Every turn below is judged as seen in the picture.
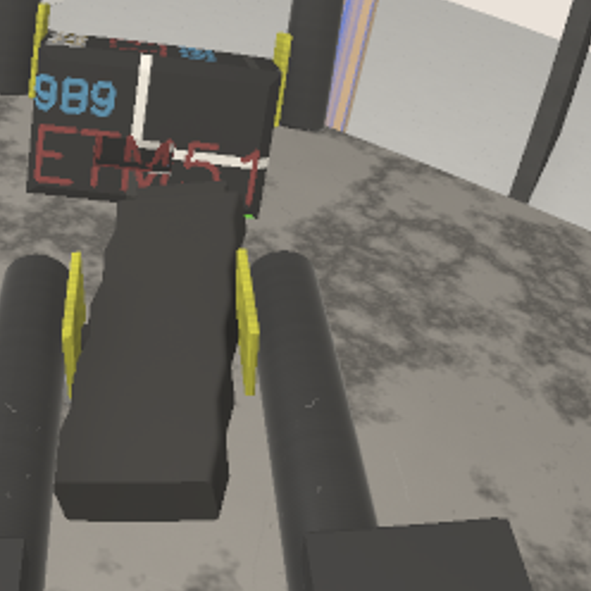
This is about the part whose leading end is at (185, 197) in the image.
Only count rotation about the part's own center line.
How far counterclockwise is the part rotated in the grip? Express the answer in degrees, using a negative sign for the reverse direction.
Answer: +10

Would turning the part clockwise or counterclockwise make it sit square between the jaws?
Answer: Clockwise
